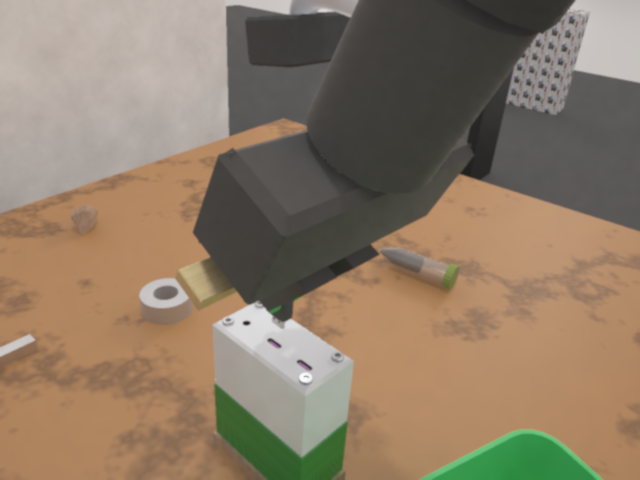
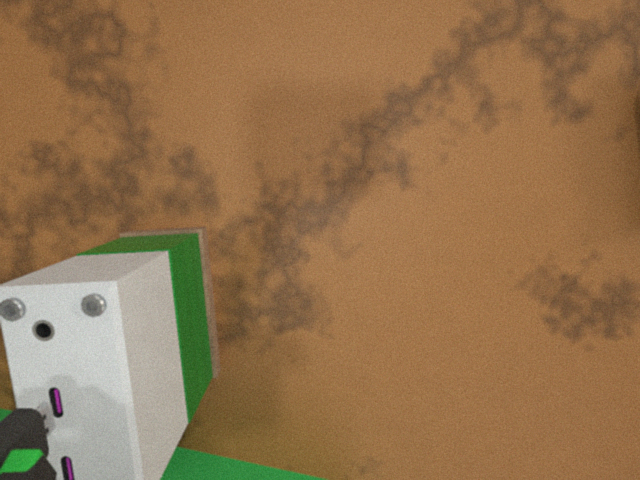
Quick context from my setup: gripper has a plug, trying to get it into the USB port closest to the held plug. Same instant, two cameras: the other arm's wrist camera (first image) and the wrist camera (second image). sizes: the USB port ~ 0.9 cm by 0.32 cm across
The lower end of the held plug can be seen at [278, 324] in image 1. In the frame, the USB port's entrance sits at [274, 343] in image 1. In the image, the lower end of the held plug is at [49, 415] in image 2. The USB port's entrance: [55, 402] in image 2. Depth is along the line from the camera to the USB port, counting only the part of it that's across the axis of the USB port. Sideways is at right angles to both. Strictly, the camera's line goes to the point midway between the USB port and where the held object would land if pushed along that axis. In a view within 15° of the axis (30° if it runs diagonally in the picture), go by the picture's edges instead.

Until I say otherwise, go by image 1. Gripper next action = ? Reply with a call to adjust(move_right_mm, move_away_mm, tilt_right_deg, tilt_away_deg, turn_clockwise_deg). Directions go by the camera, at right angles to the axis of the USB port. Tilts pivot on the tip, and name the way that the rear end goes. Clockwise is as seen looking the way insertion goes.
adjust(-1.6, -3.4, -2, 2, -1)
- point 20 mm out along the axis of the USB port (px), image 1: [275, 309]
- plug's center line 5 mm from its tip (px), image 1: [278, 316]
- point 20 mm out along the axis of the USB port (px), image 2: [3, 450]
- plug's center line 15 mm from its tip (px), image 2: [7, 457]
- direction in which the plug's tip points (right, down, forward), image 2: [0.01, -0.22, 0.98]
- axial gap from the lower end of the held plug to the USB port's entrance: 9 mm
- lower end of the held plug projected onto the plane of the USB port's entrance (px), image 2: [68, 397]
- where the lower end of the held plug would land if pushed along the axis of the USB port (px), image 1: [277, 338]
